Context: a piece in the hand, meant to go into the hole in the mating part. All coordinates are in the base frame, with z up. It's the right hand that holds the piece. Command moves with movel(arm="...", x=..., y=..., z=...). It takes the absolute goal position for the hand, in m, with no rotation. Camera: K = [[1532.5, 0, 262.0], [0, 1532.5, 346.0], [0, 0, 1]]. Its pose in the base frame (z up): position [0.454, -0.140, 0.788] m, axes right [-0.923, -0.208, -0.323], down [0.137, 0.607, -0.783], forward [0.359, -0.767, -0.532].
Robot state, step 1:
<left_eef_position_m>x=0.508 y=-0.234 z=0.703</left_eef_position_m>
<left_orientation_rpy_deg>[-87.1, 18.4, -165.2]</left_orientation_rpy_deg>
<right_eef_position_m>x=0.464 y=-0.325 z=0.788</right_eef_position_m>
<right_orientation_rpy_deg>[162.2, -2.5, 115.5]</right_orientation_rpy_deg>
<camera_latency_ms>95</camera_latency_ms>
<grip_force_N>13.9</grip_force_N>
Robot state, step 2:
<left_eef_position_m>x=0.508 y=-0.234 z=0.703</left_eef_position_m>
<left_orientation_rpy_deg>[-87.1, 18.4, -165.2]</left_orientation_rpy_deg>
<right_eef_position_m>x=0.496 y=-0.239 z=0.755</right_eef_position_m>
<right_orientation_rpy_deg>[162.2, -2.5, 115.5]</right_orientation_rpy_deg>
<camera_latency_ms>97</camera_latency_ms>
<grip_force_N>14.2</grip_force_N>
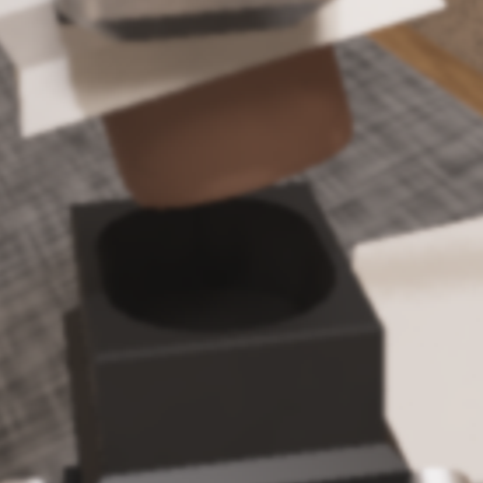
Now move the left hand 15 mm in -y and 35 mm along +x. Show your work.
Now at x=0.508 y=-0.234 z=0.703
Move by x=0.035 y=-0.015 z=0.000
x: 0.508 + 0.035 = 0.543
y: -0.234 - 0.015 = -0.249
z: 0.703 + 0.000 = 0.703
So: movel(arm="left", x=0.543, y=-0.249, z=0.703)
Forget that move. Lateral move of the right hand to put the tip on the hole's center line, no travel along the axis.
movel(arm="right", x=0.498, y=-0.239, z=0.756)
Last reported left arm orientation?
[-87.1, 18.4, -165.2]
